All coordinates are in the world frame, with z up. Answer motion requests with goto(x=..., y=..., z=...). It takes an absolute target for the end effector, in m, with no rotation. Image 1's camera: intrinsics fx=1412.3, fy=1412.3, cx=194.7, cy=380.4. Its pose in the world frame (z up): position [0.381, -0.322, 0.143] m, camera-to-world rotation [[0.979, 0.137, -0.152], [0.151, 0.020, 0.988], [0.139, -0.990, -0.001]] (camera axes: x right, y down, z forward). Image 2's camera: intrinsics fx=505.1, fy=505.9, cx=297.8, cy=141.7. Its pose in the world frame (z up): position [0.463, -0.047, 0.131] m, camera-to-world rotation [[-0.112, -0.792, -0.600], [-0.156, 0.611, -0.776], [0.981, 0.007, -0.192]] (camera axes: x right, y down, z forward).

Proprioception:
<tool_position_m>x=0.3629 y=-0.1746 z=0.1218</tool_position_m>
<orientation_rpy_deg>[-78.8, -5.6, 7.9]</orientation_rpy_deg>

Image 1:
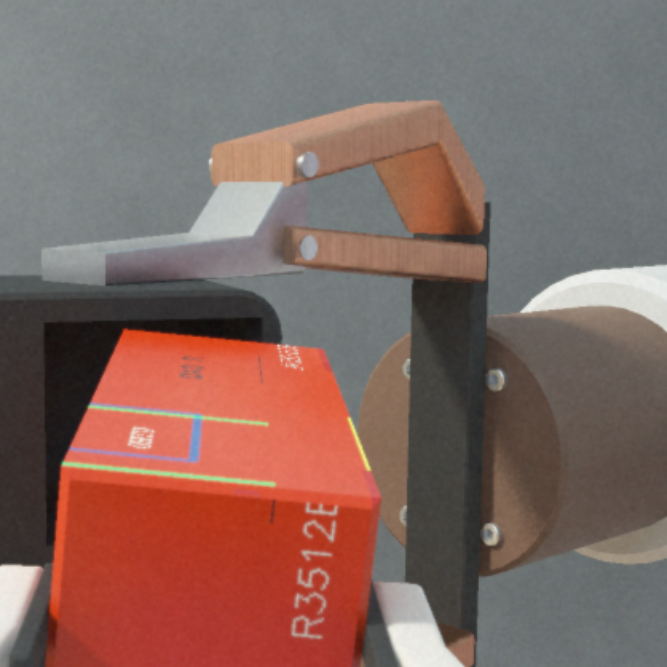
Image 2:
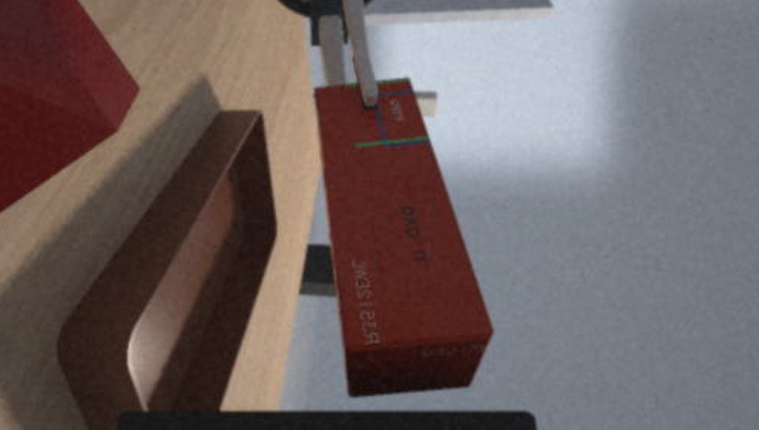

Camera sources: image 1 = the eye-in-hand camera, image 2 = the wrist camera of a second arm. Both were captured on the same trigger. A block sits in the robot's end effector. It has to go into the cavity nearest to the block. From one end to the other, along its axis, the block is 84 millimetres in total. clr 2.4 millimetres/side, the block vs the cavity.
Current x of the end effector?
0.3629
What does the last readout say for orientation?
[-78.8, -5.6, 7.9]
